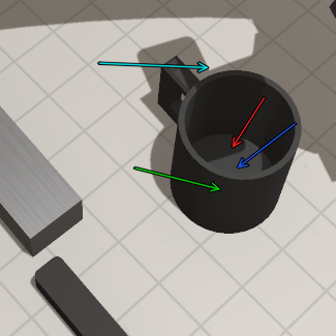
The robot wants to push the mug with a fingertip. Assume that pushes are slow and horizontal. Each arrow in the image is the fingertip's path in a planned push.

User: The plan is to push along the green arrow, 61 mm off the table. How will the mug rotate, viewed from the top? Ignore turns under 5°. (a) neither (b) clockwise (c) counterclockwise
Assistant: c

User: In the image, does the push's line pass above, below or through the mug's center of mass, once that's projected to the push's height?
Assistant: Below it

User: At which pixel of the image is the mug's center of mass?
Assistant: (224, 150)

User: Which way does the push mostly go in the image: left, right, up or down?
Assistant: right

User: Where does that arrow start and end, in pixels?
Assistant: From (134, 167) to (219, 188)
